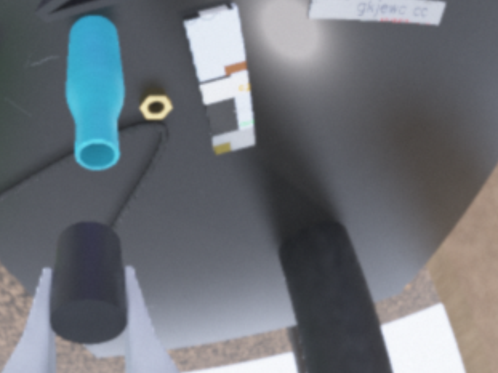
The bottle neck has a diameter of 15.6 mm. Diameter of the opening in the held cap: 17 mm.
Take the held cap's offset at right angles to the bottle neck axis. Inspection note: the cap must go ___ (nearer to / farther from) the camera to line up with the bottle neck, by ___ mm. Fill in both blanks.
Nearer to, 8 mm
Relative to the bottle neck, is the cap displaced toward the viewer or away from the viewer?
Away from the viewer
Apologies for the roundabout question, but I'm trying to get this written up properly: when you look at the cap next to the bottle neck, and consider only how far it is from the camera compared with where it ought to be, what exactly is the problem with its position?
It's too far from the camera
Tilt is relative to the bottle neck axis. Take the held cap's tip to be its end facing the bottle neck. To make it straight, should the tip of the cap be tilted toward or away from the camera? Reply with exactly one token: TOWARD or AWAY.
TOWARD
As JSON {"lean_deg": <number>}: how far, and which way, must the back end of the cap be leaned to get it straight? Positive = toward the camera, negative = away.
{"lean_deg": -17}
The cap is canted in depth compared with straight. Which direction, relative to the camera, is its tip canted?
Away from the camera
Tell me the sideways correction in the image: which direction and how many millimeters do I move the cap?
Right, 4 mm
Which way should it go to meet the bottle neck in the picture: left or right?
Right
